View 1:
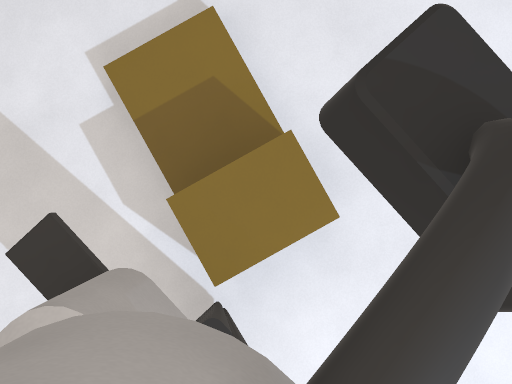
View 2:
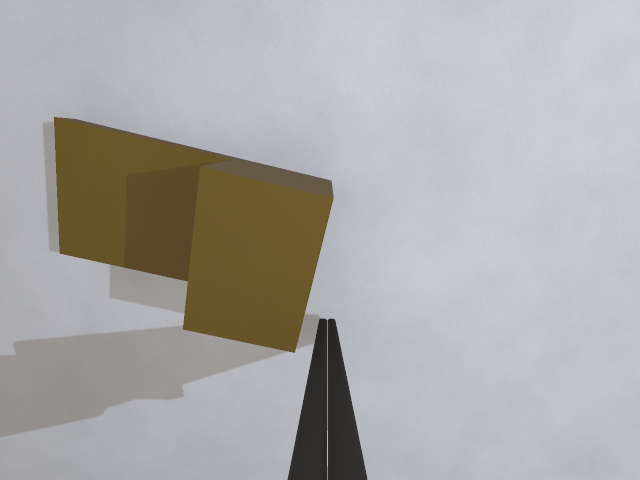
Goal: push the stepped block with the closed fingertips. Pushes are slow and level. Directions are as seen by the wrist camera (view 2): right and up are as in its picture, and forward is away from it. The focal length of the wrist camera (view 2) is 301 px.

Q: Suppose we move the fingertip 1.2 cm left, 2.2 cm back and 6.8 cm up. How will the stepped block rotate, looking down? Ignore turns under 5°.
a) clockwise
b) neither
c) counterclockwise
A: c

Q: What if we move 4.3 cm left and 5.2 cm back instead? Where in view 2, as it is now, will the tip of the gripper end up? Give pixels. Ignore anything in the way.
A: (190, 382)
